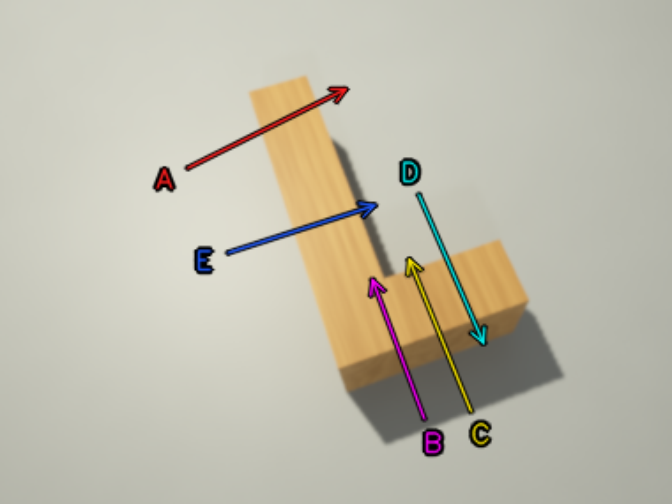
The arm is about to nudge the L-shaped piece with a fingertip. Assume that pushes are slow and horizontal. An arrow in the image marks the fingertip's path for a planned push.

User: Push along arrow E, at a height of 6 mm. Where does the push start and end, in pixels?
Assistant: From [227, 252] to [374, 205]

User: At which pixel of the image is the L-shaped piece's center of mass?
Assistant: [357, 246]

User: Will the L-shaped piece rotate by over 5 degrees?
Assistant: Yes.
